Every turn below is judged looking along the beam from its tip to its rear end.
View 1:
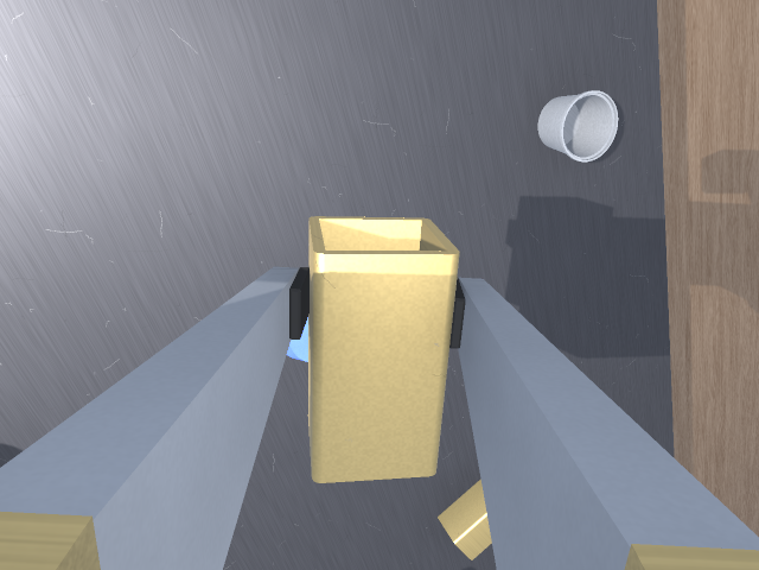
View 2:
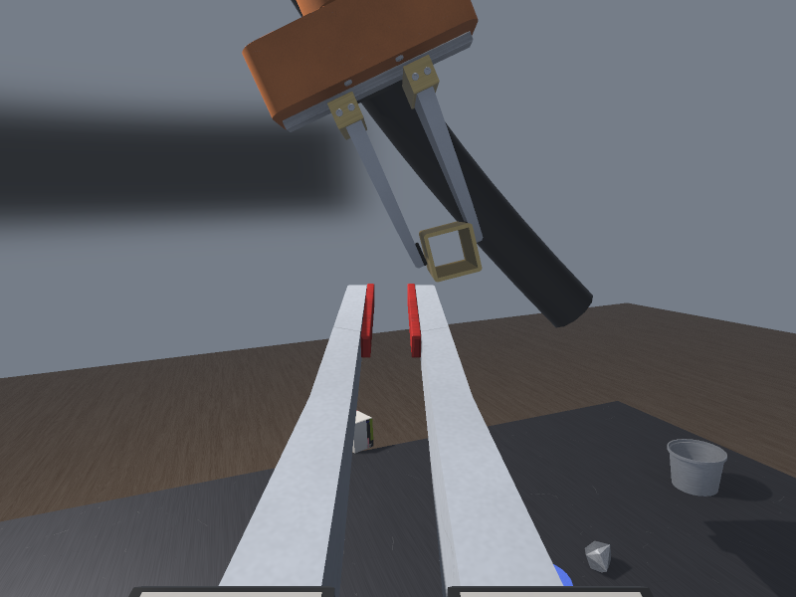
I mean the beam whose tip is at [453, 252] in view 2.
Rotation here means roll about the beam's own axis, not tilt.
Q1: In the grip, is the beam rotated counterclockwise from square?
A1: No
